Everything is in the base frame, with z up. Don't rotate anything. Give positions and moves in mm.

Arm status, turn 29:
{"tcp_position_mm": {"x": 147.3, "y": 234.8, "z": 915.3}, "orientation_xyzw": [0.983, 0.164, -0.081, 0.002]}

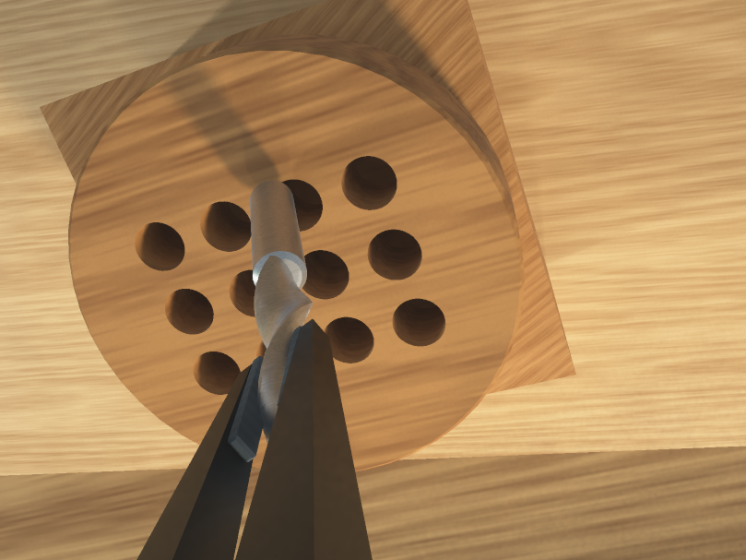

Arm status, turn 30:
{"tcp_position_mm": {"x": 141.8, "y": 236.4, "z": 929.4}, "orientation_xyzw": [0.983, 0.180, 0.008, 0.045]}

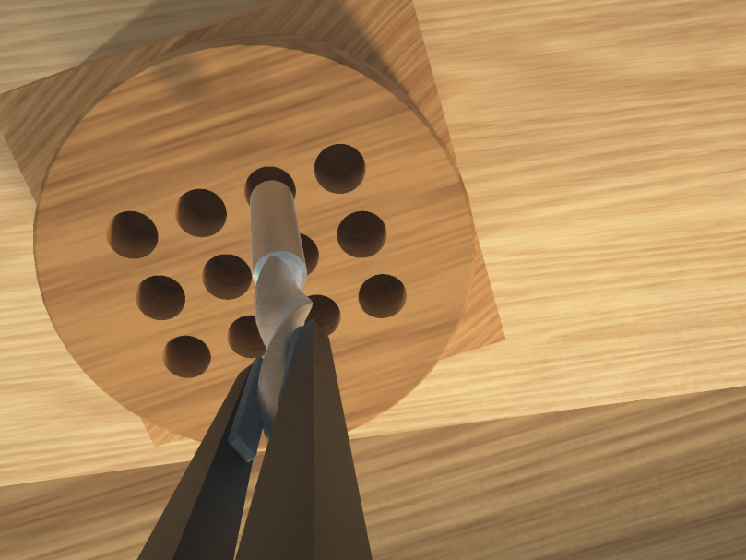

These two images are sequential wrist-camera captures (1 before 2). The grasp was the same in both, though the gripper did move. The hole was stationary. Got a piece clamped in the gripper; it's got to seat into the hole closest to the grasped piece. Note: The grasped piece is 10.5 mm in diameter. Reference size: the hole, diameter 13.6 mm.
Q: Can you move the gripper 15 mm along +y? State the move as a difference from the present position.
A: {"x": 0.0, "y": 15.0, "z": 0.0}
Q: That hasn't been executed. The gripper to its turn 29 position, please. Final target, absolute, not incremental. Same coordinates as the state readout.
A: {"x": 147.3, "y": 234.8, "z": 915.3}
